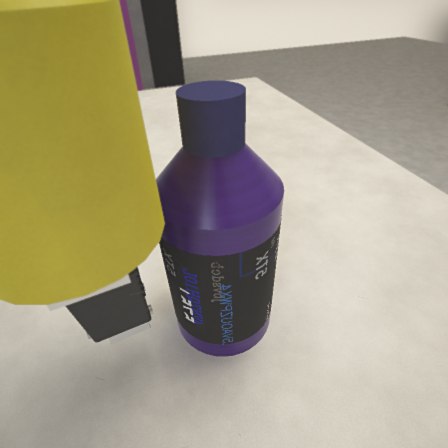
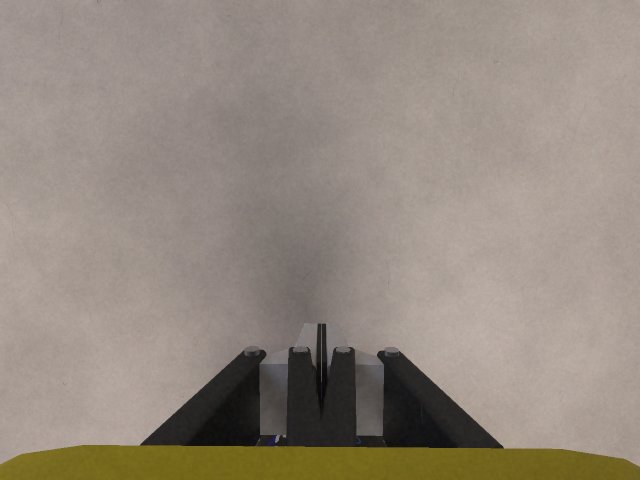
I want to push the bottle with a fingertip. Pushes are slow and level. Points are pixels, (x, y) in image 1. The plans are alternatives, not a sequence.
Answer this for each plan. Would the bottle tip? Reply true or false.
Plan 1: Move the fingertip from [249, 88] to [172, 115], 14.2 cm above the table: true
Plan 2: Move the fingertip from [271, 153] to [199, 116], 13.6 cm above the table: true
